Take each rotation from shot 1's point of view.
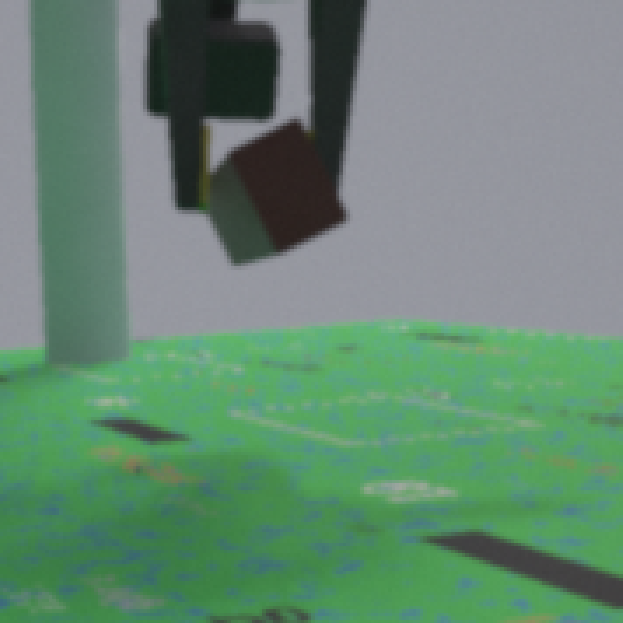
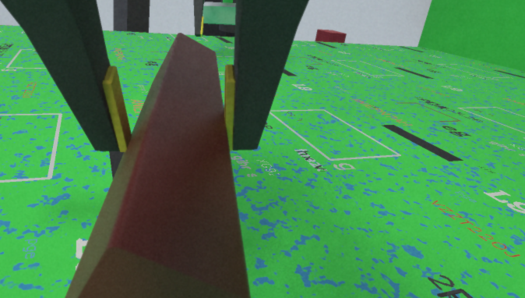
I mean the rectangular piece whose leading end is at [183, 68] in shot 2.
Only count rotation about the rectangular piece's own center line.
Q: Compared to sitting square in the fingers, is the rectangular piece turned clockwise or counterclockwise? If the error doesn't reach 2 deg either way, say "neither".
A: counterclockwise
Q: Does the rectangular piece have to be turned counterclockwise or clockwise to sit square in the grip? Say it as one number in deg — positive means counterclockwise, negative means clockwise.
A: -30
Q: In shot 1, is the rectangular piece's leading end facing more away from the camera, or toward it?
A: toward
